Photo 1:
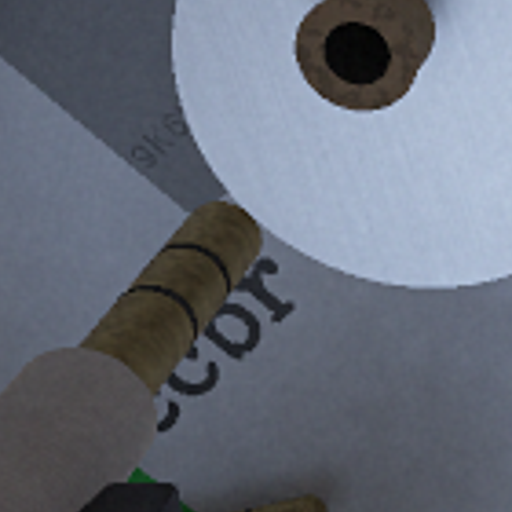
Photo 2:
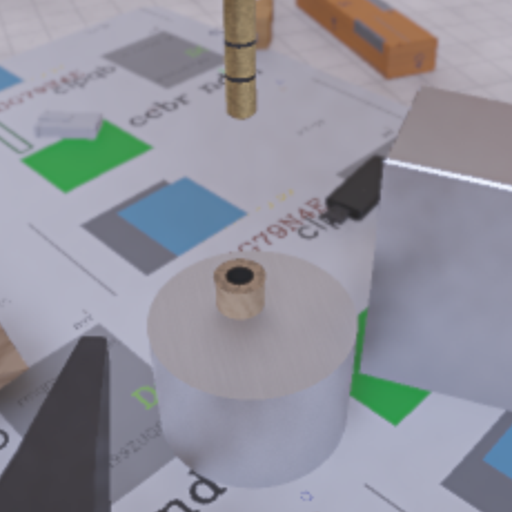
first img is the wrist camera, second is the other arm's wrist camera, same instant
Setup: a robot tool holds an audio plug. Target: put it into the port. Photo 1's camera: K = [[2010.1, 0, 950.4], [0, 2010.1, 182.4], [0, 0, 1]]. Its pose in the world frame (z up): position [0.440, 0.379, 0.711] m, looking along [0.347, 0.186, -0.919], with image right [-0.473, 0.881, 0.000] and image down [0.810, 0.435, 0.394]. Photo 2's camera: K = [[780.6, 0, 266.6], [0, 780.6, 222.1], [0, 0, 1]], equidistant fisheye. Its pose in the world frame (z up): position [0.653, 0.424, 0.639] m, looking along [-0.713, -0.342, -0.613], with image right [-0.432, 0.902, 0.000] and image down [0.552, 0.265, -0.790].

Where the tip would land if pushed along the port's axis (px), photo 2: [244, 275]
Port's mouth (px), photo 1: [356, 53]
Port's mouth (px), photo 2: [239, 275]
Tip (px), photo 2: [241, 114]
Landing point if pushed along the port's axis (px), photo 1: [368, 53]
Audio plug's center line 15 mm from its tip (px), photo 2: [240, 48]
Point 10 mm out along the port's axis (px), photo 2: [238, 243]
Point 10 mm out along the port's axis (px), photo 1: [329, 87]
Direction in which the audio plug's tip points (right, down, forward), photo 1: [0.00, -0.39, 0.92]
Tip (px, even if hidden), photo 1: [227, 231]
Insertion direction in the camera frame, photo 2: [0.00, 0.79, 0.61]
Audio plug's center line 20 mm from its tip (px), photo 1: [138, 344]

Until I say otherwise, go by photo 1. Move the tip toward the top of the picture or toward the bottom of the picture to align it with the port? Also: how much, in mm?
0.0 mm
